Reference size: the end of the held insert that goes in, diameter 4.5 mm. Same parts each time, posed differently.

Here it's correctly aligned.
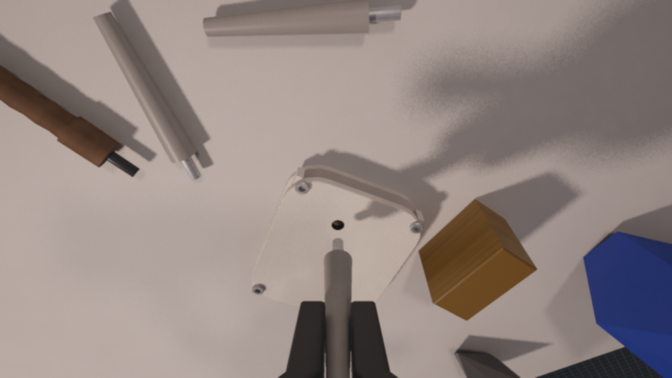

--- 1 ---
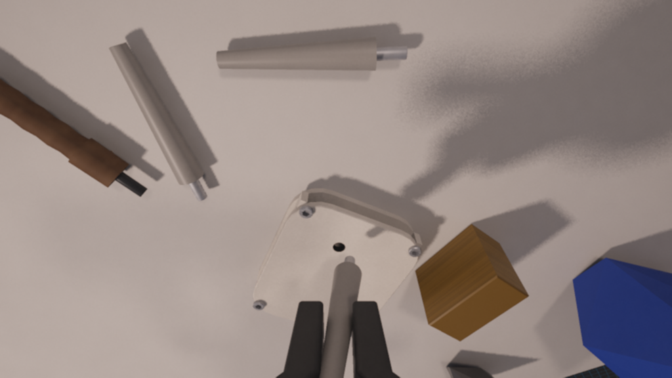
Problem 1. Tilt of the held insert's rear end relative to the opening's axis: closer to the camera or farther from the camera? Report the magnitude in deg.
14 degrees closer
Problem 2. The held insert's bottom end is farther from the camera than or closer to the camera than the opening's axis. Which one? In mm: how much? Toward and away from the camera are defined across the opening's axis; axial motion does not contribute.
2.8 mm closer
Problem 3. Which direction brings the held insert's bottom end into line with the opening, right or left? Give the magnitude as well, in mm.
4.6 mm left

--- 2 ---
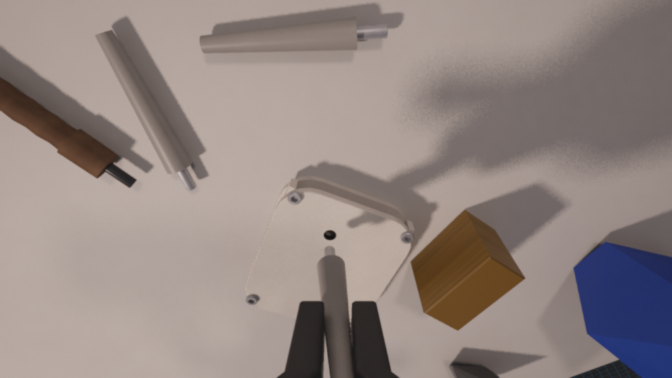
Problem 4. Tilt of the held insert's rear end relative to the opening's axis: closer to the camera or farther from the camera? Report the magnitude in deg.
4 degrees closer
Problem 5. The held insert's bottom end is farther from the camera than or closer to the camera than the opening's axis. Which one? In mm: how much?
1.1 mm closer
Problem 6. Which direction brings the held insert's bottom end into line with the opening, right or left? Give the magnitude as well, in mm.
0.1 mm right

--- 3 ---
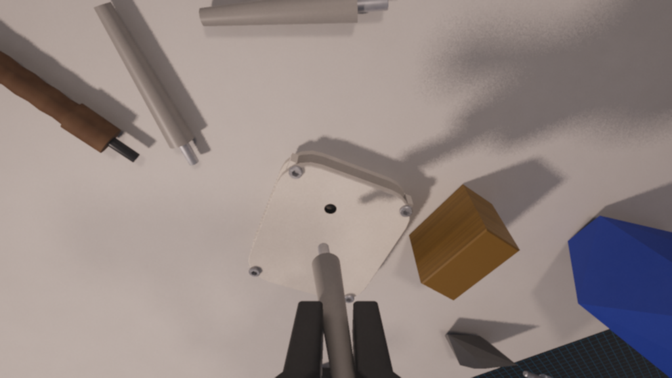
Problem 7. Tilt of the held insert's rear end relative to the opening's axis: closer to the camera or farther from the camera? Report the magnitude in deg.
5 degrees closer
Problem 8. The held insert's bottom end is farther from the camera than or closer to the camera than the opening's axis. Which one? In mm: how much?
4.0 mm farther
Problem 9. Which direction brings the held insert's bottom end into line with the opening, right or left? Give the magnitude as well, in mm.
2.4 mm right

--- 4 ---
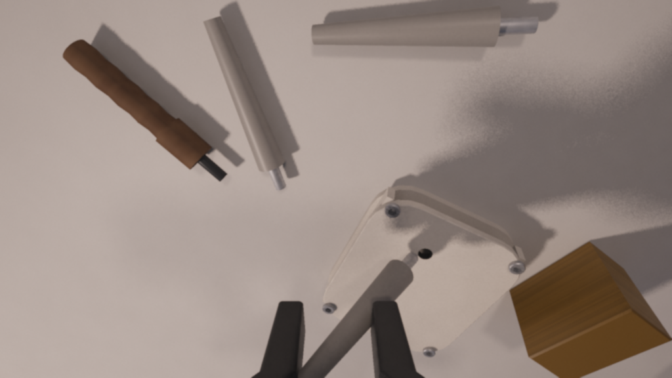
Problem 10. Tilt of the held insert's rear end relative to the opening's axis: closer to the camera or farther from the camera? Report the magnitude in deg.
5 degrees closer
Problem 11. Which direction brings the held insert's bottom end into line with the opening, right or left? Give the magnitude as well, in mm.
4.6 mm right

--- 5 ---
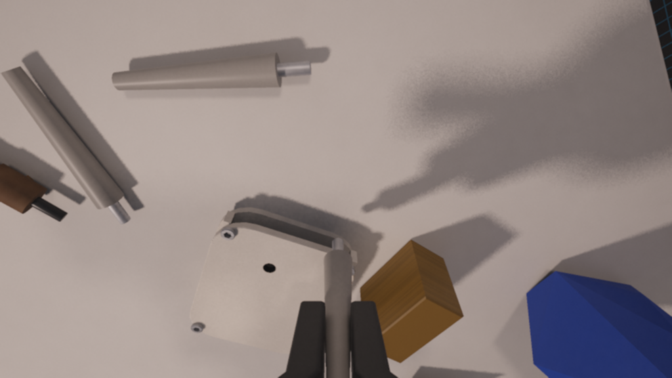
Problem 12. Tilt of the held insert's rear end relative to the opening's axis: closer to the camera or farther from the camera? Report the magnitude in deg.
0 degrees
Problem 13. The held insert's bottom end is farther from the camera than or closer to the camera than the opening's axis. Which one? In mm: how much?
19.0 mm closer
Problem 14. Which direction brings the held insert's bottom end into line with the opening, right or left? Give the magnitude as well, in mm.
27.0 mm left

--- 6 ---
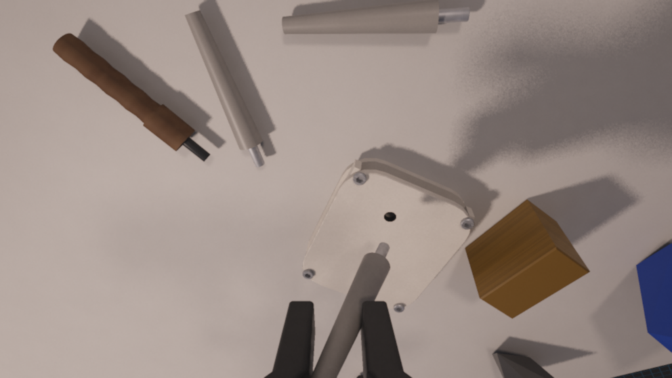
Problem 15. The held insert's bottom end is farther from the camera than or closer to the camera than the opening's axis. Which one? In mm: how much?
1.6 mm closer
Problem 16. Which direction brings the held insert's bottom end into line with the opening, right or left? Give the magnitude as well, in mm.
2.7 mm right
